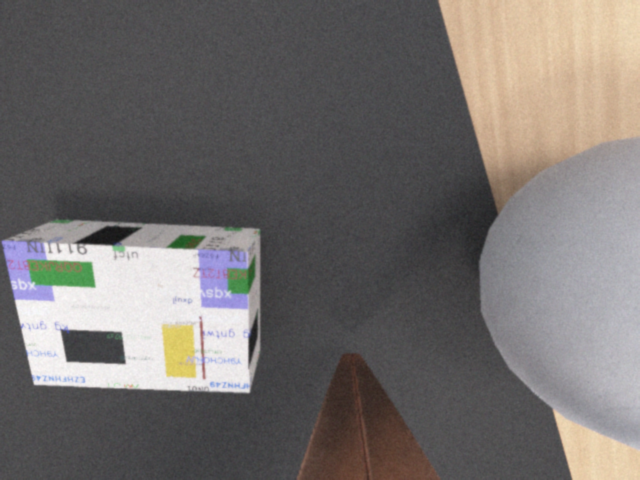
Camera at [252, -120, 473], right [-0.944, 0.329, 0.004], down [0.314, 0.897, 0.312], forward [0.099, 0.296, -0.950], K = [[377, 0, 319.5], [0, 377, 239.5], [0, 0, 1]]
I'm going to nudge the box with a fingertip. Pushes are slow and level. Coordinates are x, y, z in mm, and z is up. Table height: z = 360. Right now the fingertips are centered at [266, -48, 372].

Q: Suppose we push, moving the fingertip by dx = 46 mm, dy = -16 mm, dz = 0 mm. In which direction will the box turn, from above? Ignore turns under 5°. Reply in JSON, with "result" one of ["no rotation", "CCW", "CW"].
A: {"result": "CW"}
